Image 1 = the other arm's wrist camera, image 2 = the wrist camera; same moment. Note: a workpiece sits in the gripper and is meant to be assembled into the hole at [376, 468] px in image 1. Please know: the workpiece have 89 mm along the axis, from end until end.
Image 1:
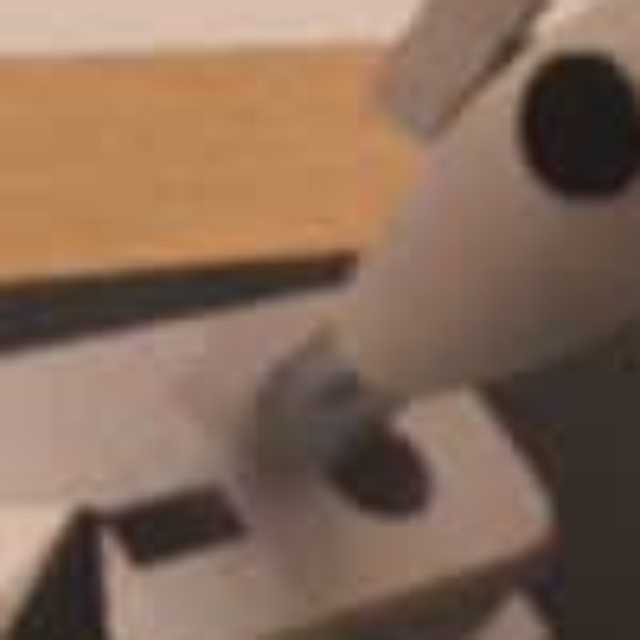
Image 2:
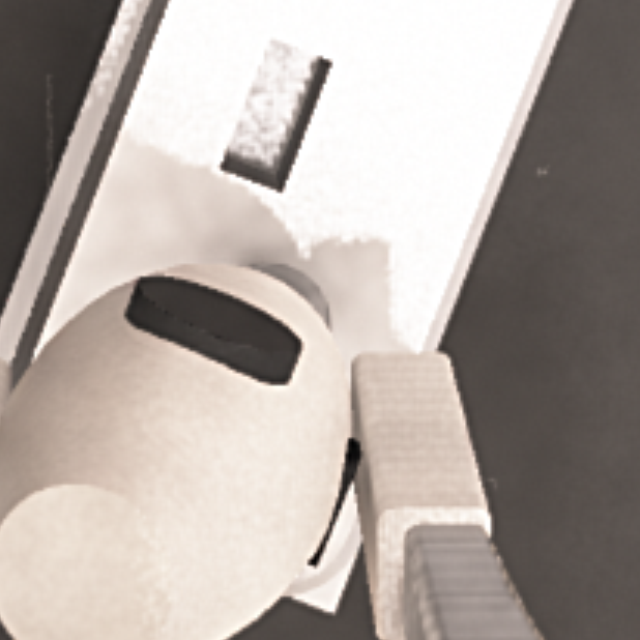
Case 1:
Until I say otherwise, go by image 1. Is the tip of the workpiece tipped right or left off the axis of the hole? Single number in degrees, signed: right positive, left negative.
-11
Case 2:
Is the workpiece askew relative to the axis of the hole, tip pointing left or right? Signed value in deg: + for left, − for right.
11
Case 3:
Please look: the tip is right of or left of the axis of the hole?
left
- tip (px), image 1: (298, 419)
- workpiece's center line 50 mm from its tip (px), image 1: (584, 184)
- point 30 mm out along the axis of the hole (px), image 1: (503, 301)
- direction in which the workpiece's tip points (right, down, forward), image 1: [-0.68, 0.49, 0.55]
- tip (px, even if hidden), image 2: (273, 321)
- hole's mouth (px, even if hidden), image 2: (183, 356)
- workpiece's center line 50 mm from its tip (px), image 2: (186, 436)
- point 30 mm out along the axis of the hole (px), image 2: (184, 421)
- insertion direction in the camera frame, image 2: [0.03, -0.01, 1.00]
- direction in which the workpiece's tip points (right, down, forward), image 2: [0.22, -0.02, 0.98]
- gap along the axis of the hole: 1.9 mm
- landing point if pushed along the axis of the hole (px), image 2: (272, 317)
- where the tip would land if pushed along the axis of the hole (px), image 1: (291, 429)
